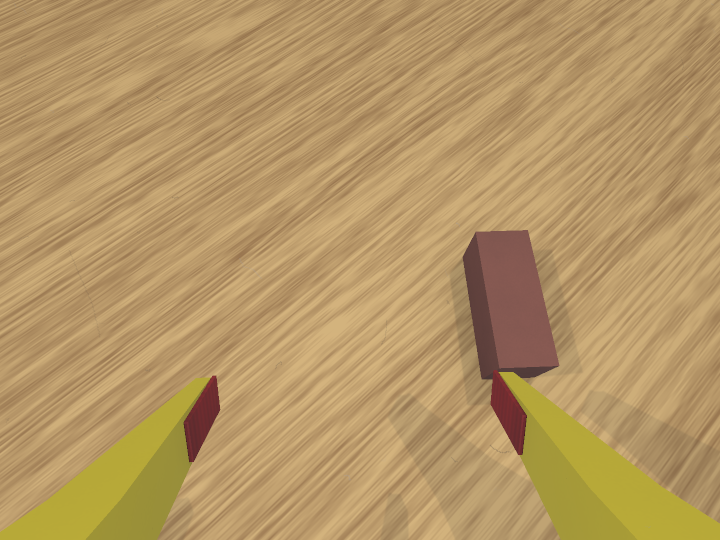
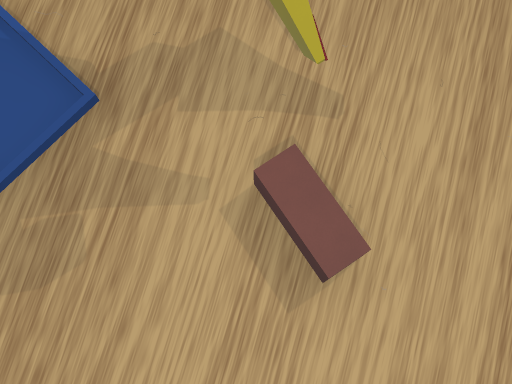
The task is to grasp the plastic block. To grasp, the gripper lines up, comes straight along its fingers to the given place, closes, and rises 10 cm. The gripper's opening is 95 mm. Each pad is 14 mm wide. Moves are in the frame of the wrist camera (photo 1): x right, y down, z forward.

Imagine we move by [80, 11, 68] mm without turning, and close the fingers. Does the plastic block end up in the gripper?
Yes.

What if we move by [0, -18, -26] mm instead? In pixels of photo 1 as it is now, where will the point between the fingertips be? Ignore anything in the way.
[354, 353]

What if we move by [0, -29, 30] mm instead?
[356, 300]
